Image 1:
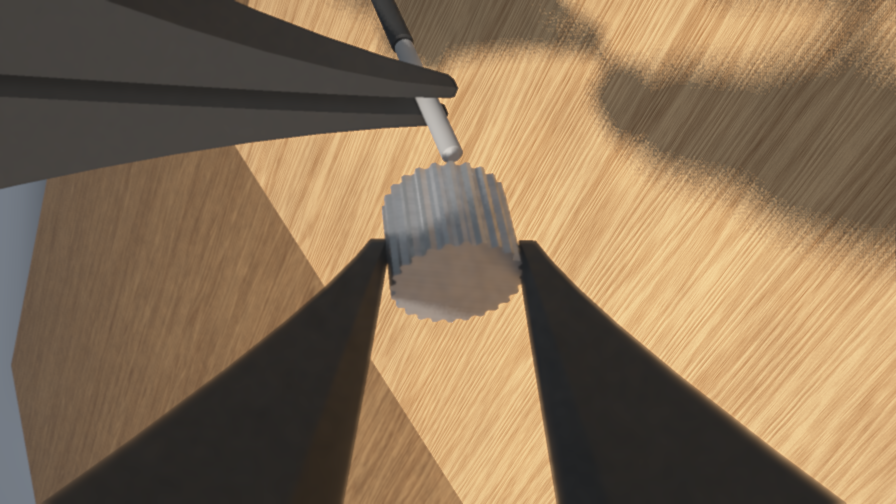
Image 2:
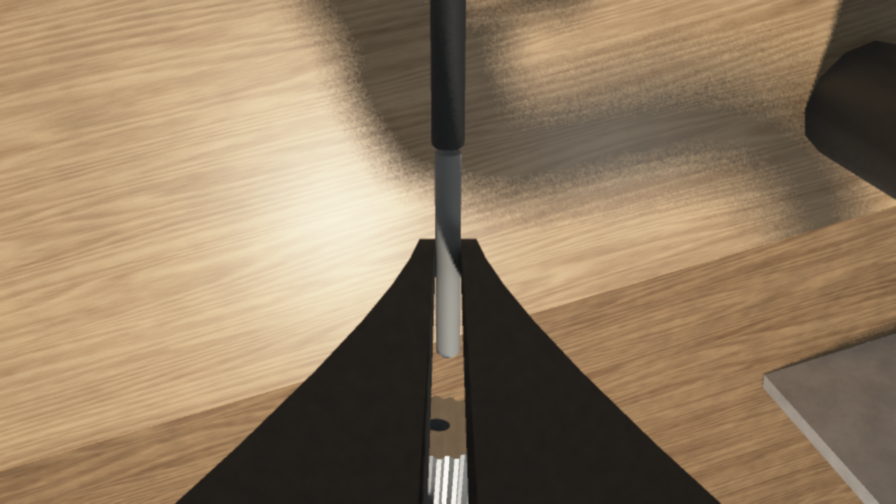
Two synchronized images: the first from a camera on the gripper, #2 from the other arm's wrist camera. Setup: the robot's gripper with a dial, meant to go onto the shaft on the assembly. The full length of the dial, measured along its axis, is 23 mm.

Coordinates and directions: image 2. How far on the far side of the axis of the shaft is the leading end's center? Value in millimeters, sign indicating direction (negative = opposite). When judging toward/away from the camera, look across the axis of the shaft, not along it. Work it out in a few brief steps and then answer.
Image 2: leading end at (437, 424), shaft at (447, 354)
Image 1: leading end at (444, 206), shaft at (453, 157)
Let g be the gap along the axis, d the offset away from image 2's camera, and s the offset to the right in image 2
s ≈ -2.5 mm
In image 2 it looks 16.3 mm out along the axis: 0.84 g - 0.54 d = 16.3
In image 1 it looks 9.4 mm out along the axis: 0.72 g + 0.42 d - 0.55 s = 9.4
Solving: g = 15.1 mm, d = -6.7 mm
So: -6.7
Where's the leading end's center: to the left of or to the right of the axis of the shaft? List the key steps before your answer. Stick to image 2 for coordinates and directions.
Leading end at (437, 424), shaft at (447, 354)
Gap along the axis ≈ 15.0 mm
Pushed straight on, it lands at (437, 370)
Its miss has a component of 10.8 px left
Scale that way ≈ 4.35 px/mm
Offset = 10.8 / 4.35 = 2.5 mm
So: left
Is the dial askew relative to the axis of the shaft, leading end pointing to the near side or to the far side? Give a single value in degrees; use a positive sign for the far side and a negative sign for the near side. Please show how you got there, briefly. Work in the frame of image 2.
Leading end at (437, 424)
20 mm back along its center line: (432, 499)
If it were straight, that would be at (438, 490)
The difference has a component of 9.1 px to the near side
At about 2.97 px/mm, that's 9.1 / 2.97 = 3.1 mm
Its rear end leans asin(3.1 / 20) = 9° that way, so its leading end points to the far side
So: +9
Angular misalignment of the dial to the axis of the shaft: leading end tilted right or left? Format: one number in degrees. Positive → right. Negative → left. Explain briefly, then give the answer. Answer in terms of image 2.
Leading end at (437, 424)
20 mm back along its center line: (432, 499)
If it were straight, that would be at (438, 490)
The difference has a component of 5.4 px left
At about 4.1 px/mm, that's 5.4 / 4.1 = 1.3 mm
Its rear end leans asin(1.3 / 20) = 4° that way, so its leading end points right
So: +4
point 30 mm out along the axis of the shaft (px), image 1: (493, 245)
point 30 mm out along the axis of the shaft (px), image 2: (447, 456)
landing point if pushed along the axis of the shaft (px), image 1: (426, 163)
